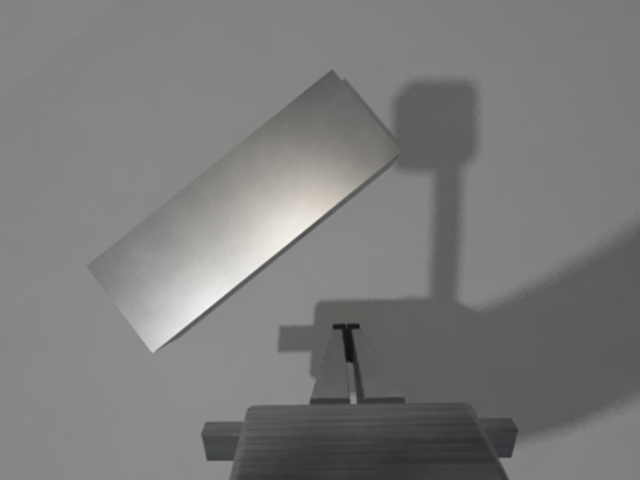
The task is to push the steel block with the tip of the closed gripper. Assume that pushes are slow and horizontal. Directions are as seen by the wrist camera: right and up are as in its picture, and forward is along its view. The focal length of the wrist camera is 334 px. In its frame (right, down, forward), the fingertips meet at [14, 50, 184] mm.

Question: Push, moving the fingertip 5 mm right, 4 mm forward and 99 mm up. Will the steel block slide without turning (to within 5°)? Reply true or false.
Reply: false

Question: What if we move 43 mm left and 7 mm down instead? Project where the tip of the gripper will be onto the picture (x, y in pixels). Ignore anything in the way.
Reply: [267, 344]

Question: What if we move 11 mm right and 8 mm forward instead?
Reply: [364, 327]

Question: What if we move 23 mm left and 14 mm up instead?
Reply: [304, 305]
